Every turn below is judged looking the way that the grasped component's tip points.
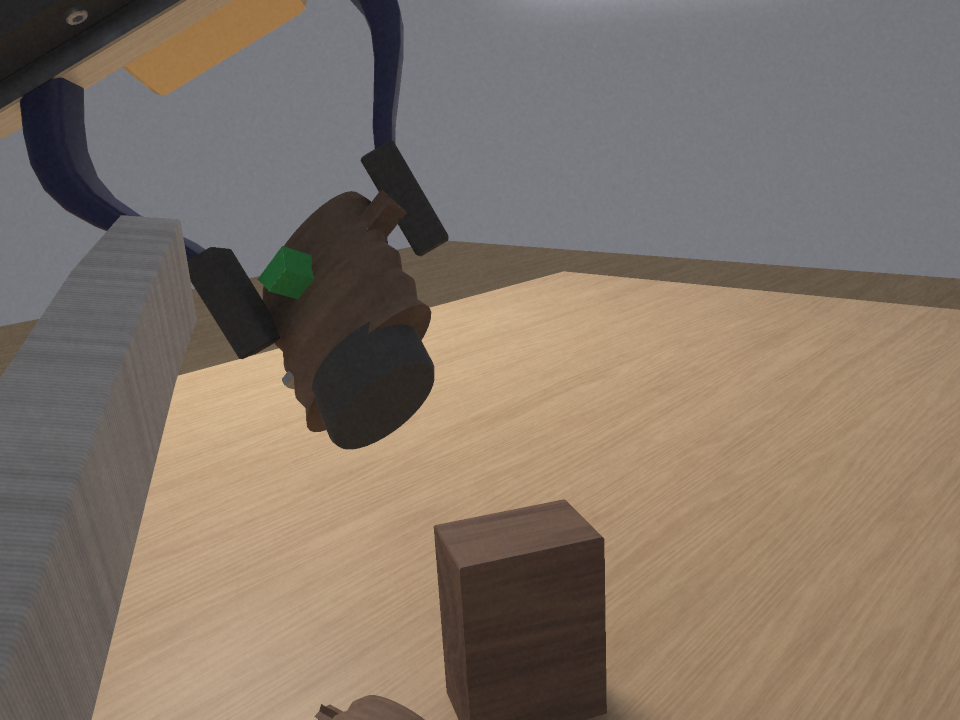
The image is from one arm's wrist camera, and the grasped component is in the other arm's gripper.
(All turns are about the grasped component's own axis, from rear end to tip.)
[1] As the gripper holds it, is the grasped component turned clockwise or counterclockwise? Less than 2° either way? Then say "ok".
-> clockwise
